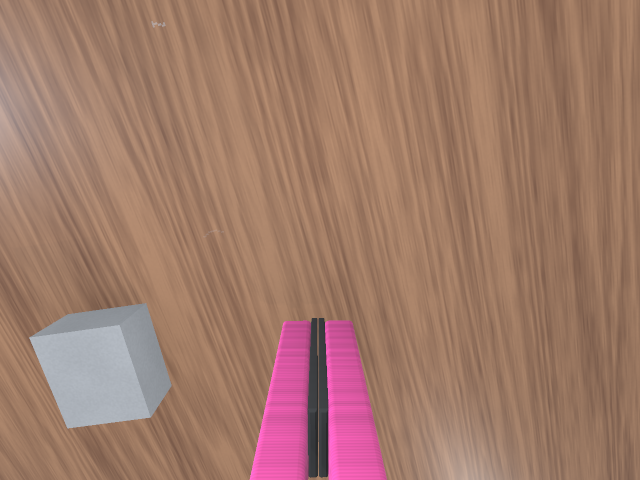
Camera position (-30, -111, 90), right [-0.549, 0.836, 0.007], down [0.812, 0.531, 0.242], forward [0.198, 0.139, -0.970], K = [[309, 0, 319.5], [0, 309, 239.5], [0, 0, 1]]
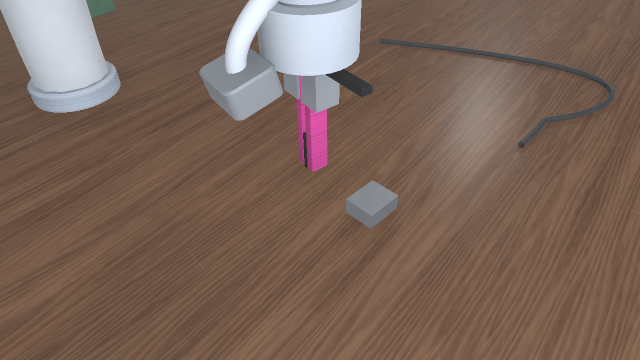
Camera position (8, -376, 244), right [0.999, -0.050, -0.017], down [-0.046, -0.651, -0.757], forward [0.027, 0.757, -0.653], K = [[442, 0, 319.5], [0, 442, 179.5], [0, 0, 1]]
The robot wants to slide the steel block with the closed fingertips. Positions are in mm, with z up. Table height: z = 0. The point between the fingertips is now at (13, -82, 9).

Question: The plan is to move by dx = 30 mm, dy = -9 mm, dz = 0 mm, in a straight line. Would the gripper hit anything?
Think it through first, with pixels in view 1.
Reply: Path of the gripper's tip: (318, 341) to (240, 399)
Height above the table: 9 mm to 9 mm
Nothing is in the way.
Answer: No
